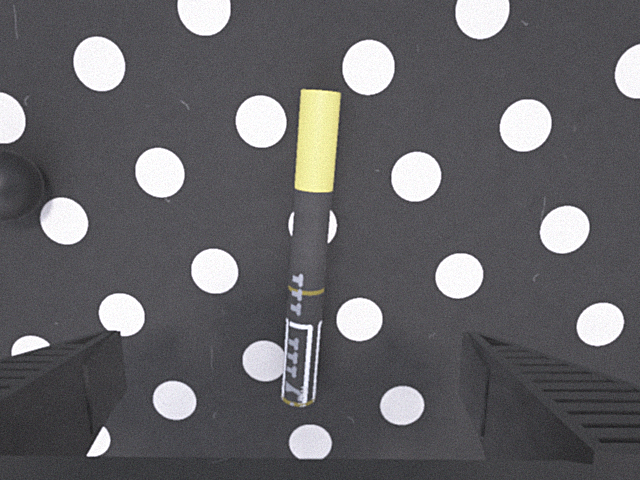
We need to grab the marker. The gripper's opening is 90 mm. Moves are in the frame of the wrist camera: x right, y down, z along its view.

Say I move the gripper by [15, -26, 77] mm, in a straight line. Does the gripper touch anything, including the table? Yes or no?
No
